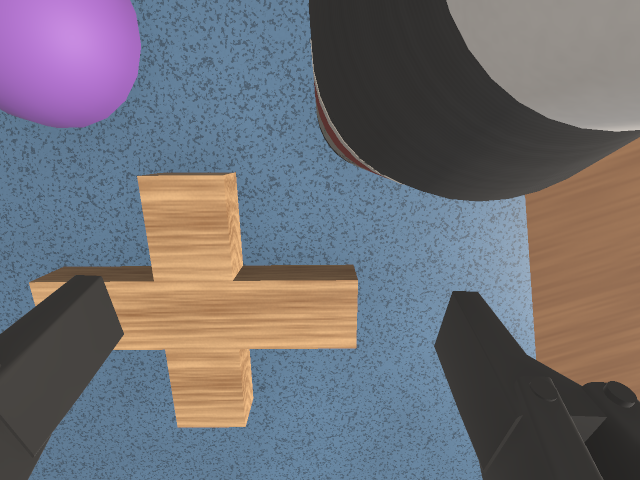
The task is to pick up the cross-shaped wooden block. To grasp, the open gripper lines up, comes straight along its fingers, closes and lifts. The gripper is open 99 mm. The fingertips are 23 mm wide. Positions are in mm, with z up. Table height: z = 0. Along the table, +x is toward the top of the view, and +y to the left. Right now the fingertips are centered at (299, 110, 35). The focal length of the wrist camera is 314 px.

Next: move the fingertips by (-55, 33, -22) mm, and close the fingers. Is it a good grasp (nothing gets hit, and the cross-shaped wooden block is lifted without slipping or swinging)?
Yes.
